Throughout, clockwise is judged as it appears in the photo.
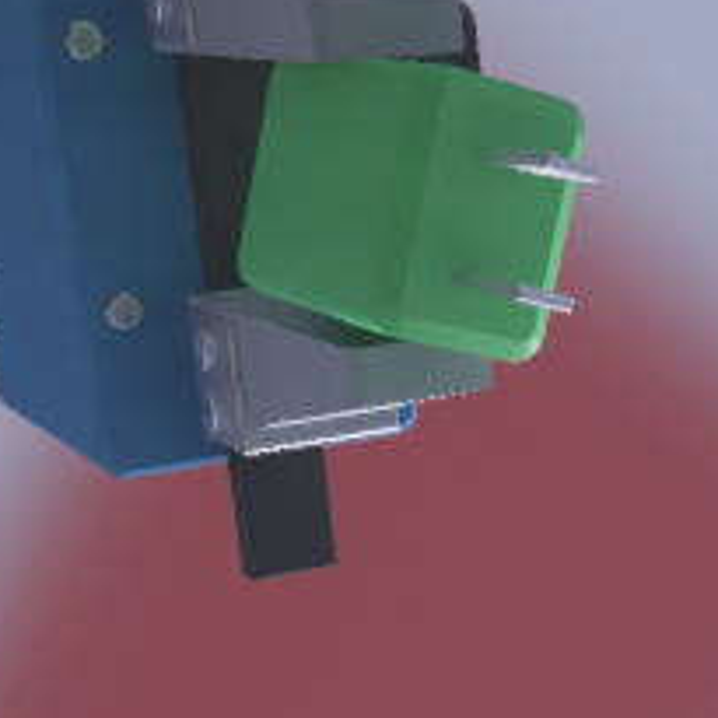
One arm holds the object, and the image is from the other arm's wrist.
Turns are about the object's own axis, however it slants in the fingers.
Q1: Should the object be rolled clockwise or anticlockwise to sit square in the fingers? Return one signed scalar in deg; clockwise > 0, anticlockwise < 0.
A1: -19
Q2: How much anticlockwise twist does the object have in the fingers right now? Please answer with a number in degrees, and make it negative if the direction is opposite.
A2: -19
